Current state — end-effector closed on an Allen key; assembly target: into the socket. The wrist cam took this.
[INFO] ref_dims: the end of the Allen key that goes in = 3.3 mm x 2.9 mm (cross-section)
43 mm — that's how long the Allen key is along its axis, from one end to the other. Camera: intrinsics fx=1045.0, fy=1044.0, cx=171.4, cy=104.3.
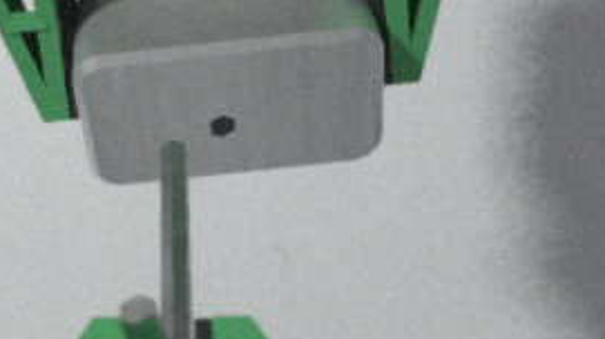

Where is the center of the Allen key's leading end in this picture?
(174, 149)
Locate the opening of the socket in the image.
(223, 127)
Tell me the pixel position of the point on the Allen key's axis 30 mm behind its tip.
(176, 330)
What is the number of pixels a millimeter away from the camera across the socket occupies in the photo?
5.6
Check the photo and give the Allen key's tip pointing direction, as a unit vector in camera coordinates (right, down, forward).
[-0.01, -0.55, 0.84]
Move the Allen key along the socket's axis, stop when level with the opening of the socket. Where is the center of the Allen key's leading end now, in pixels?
(170, 86)
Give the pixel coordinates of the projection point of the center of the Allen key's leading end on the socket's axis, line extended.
(230, 191)
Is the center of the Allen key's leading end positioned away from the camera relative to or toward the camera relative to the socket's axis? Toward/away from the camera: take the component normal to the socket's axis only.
toward
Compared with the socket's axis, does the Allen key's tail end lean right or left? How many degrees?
left, 1 deg
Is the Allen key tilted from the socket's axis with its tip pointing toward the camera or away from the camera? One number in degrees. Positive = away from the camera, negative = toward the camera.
6
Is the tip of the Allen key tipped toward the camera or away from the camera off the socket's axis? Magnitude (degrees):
away, 6 deg
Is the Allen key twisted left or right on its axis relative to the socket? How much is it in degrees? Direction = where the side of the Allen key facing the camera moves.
Unclear from this view: somewhere between 21 deg left and 8 deg right. I'd look again from closer, or from another side.
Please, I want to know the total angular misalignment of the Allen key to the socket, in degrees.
6 deg
